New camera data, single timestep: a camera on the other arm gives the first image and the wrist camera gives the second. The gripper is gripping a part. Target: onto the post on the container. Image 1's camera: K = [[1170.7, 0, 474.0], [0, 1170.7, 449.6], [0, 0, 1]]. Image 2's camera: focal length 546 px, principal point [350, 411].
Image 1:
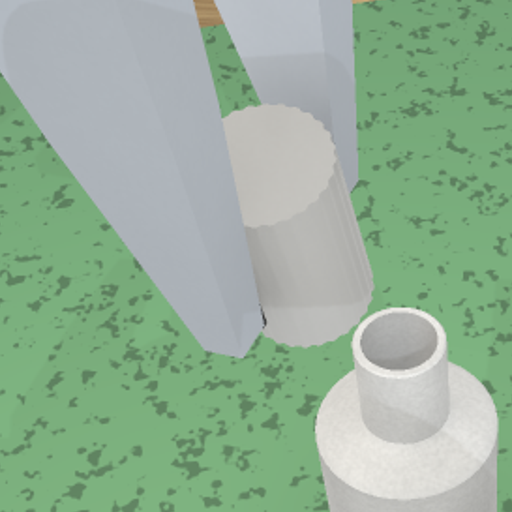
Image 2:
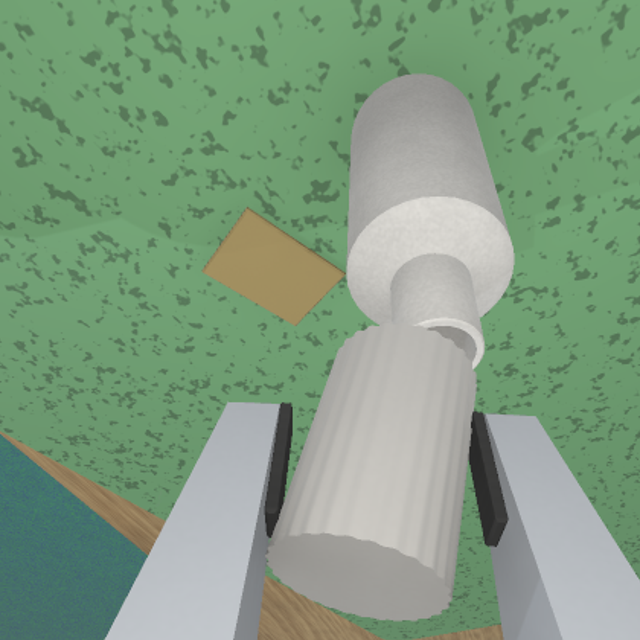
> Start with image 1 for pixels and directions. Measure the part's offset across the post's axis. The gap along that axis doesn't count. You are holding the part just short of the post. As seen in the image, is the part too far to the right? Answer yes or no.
No
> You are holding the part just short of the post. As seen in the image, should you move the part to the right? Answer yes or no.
Yes
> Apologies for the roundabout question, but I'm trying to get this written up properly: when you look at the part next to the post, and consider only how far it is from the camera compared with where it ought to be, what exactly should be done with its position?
Move it farther from the camera
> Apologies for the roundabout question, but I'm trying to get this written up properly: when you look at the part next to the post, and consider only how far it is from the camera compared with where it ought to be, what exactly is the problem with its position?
It's too close to the camera
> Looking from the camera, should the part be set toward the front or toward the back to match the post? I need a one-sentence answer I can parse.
It should be set toward the back.
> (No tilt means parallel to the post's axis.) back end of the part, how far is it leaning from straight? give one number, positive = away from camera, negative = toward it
-11°
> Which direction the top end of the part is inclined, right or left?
It is inclined to the left.
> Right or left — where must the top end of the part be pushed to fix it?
It must be pushed to the right.
